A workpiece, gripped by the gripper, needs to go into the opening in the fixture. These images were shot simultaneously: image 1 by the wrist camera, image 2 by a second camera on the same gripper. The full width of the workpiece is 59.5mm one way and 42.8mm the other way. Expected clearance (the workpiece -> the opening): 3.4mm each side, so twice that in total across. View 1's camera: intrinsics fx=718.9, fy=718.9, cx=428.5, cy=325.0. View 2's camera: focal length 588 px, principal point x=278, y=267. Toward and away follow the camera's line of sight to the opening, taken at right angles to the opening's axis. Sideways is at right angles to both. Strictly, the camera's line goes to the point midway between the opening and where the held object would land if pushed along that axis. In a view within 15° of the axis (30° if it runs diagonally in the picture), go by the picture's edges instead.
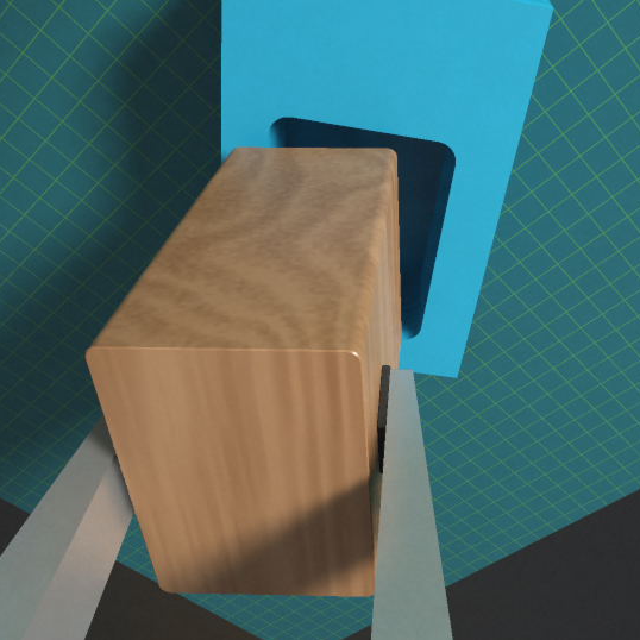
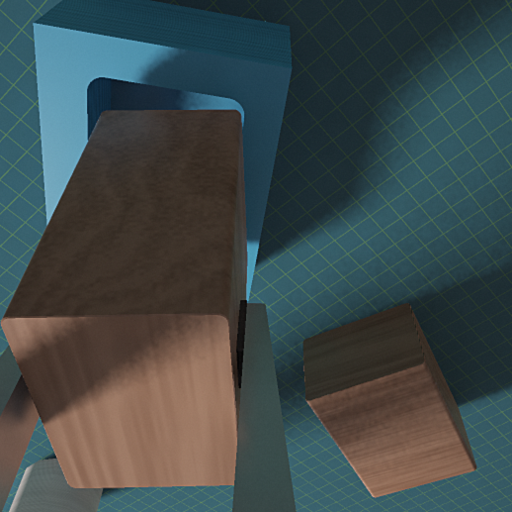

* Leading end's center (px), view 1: x=322, y=251
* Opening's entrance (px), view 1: x=351, y=239
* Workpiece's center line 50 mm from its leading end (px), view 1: x=289, y=357
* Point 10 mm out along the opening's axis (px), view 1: x=348, y=258
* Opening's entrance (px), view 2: x=161, y=181
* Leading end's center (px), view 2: x=180, y=193
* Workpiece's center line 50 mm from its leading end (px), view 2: x=161, y=294
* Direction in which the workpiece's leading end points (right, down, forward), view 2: [-0.02, -0.64, 0.77]
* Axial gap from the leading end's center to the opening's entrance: 7 mm
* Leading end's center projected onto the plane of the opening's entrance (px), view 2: x=183, y=183
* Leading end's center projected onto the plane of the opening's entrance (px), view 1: x=325, y=238
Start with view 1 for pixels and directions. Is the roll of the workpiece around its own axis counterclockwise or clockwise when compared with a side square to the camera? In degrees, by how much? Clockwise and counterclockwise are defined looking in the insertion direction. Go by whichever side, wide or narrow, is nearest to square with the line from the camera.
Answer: Counterclockwise, 20 deg
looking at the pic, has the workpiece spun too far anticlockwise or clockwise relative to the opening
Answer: anticlockwise
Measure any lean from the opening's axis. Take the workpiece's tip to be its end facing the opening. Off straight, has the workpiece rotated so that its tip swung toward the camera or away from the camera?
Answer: Away from the camera
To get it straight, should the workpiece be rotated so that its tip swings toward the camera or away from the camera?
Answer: Toward the camera
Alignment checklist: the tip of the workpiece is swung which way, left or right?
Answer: right
